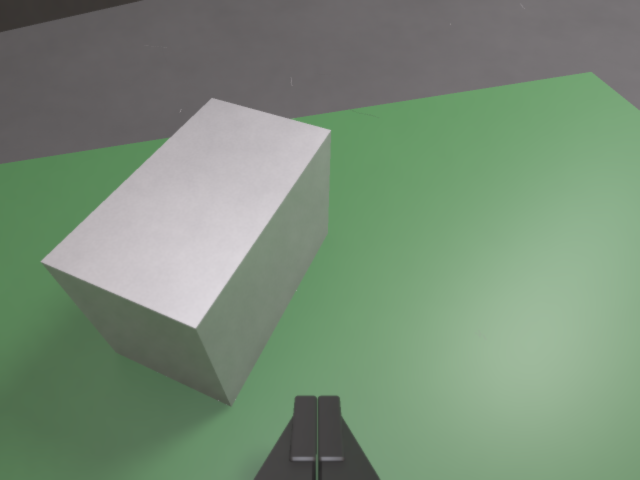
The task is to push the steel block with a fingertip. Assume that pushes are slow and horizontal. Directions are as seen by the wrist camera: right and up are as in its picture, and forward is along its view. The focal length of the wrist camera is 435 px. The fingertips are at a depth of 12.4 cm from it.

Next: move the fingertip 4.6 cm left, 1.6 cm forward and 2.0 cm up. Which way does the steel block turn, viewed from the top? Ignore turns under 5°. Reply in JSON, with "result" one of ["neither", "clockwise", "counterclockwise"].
{"result": "clockwise"}

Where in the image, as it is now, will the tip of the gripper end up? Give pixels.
[175, 327]

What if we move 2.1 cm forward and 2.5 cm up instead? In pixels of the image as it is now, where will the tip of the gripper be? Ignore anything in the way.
[317, 310]
